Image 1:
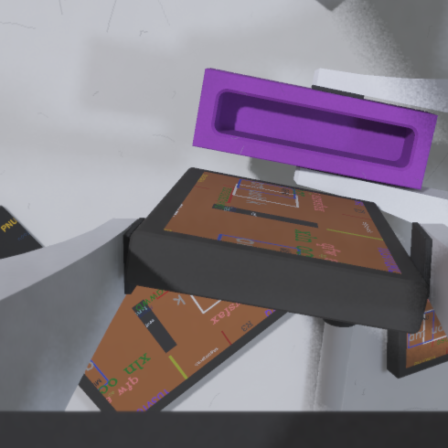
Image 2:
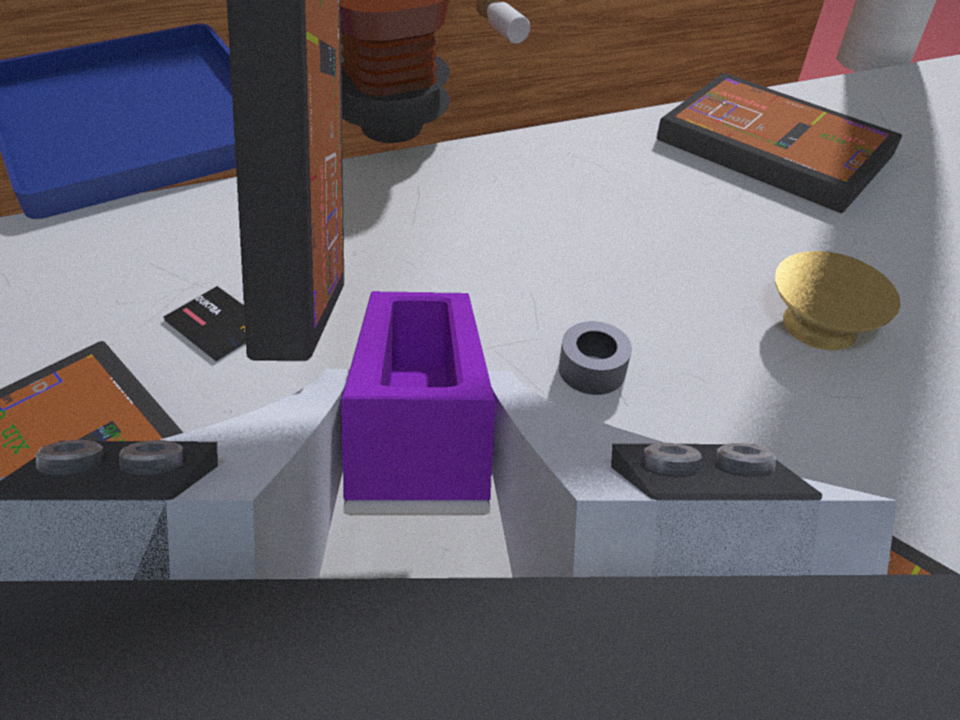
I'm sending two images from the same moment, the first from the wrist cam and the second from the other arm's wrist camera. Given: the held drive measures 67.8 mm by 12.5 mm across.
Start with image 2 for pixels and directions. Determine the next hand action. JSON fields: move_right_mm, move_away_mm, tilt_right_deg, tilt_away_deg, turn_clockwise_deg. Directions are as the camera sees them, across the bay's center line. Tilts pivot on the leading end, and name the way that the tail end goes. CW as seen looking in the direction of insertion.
{"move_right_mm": 26.1, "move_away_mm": -9.3, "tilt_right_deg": 0, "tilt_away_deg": 0, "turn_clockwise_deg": 0}

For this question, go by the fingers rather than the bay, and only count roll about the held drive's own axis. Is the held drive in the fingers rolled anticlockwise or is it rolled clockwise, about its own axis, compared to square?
clockwise
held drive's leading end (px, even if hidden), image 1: [280, 201]
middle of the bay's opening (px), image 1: [315, 130]
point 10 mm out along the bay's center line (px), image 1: [316, 133]
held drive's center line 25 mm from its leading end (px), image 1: [280, 216]
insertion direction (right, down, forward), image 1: [-0.06, -0.20, 0.98]
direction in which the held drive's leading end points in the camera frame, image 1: [-0.06, -0.20, 0.98]
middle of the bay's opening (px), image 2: [419, 332]
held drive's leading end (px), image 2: [303, 316]
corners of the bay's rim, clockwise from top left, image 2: [392, 296], [447, 297], [458, 385], [379, 384]
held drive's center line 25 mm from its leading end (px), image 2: [300, 207]
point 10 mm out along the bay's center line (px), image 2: [420, 289]
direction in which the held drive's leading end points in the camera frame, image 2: [-0.03, 0.95, 0.30]
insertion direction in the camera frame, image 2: [-0.03, 0.95, 0.30]
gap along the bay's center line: 1.4 mm
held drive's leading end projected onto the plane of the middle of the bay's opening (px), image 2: [304, 322]
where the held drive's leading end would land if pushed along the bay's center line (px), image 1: [280, 200]
